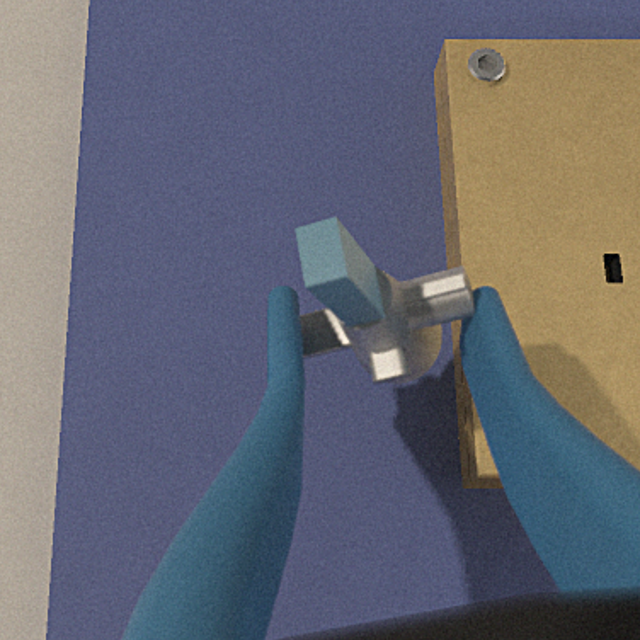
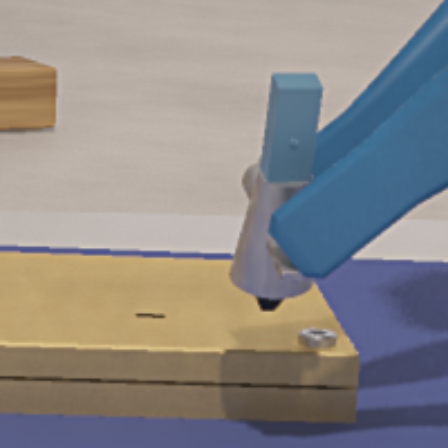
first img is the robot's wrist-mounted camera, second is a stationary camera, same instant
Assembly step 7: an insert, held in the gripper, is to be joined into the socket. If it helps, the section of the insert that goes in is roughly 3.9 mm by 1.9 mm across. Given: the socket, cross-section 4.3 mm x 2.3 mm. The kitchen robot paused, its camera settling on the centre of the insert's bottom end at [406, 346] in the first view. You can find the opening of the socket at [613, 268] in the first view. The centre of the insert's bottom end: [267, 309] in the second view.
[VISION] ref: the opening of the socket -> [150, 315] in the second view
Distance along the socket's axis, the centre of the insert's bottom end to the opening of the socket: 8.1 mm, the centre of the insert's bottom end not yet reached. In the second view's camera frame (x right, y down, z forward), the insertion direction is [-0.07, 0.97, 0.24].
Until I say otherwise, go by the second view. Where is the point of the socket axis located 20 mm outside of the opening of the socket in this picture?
[157, 181]

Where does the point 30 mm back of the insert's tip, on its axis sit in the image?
[292, 122]

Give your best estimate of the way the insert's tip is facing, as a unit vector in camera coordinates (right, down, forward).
[-0.14, 0.81, 0.56]

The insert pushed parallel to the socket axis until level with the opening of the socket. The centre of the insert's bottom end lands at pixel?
[263, 366]

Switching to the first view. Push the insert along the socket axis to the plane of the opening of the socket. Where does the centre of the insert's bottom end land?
[397, 362]

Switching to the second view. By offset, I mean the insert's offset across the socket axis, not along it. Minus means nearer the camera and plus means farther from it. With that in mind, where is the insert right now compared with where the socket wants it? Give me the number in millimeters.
-28 mm

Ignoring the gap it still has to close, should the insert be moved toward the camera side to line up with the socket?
No

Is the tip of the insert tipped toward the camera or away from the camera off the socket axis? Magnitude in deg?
Away, 21°

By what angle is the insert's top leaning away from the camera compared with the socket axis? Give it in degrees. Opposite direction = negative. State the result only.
-21

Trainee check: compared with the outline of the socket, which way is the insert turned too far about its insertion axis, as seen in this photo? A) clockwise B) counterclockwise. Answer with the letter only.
B

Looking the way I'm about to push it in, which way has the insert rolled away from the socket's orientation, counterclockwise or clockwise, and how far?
Counterclockwise, 9°.

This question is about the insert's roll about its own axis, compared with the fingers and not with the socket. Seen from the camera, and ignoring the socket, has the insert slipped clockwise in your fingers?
No

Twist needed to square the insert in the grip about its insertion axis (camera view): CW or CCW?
CW

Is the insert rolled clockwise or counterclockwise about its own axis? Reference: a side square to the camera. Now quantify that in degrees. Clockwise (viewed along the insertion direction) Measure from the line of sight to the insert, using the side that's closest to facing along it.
Unclear from this view: somewhere between 7° counterclockwise and 44° counterclockwise. A closer look or another angle would help.

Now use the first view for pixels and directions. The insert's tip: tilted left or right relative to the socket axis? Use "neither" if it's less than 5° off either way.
Right

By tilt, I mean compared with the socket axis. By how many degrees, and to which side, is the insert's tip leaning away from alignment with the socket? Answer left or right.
21 degrees, right
